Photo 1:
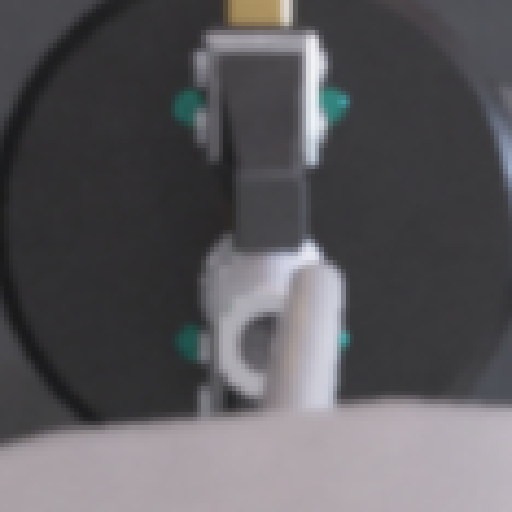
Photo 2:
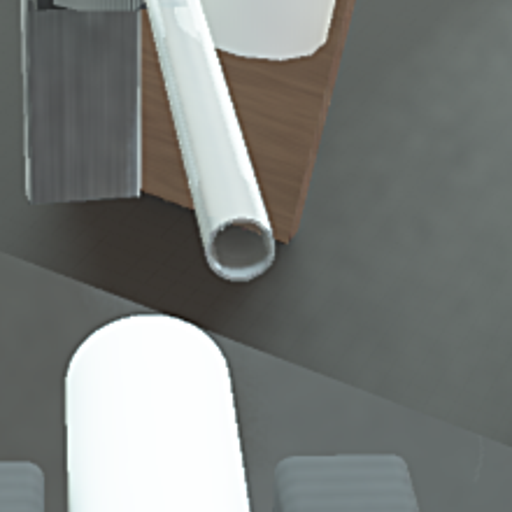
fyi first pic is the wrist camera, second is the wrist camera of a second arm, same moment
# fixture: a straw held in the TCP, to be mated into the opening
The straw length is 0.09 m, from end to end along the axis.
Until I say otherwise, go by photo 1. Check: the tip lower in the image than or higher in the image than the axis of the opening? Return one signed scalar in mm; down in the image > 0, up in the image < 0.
-7

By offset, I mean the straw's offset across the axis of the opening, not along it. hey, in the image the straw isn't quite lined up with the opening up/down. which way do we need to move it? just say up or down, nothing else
down

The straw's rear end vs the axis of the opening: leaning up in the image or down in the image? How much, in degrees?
2° down

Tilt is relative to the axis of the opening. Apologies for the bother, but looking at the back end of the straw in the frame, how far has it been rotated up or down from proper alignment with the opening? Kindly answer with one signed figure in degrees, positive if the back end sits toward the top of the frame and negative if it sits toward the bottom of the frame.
-2°

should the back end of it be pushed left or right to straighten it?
right

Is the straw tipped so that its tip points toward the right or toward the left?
Its tip points toward the right.
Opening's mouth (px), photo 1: (270, 345)
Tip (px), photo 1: (314, 287)
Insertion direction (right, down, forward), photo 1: [0.01, -0.09, 1.00]
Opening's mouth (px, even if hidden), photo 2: (147, 382)
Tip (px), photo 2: (240, 249)
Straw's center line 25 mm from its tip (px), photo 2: (205, 120)
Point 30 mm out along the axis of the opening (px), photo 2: (128, 179)
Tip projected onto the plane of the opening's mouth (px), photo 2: (255, 332)
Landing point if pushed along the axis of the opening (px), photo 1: (309, 270)

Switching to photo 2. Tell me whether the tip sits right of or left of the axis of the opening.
Right

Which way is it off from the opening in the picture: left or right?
Right
